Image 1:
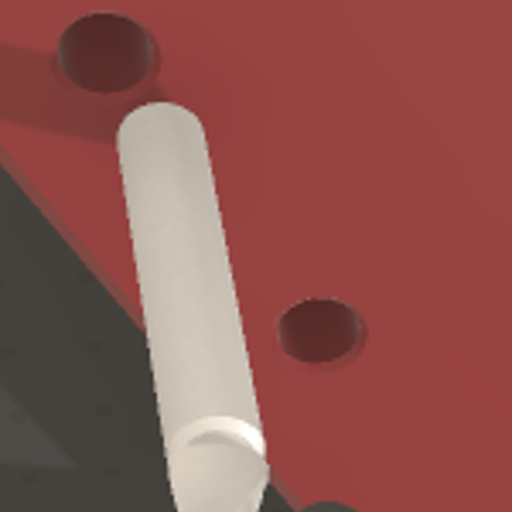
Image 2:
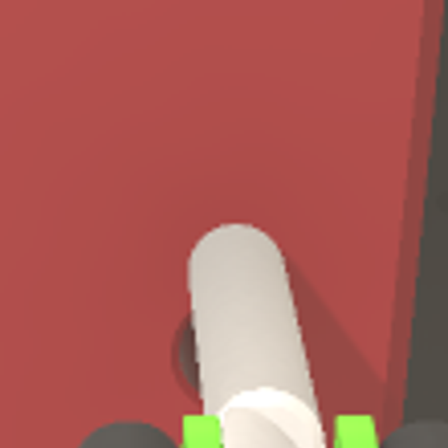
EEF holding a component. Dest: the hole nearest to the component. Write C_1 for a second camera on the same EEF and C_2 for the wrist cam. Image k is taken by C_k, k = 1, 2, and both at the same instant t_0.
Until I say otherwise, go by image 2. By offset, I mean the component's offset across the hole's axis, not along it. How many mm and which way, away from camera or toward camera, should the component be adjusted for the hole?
5 mm away from the camera.
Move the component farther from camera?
Yes
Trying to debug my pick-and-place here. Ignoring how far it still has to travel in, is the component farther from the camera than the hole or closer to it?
Closer
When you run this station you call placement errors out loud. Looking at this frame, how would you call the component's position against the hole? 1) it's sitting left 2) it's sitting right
2
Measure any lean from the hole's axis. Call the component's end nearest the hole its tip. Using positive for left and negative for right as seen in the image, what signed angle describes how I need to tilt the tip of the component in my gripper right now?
2°
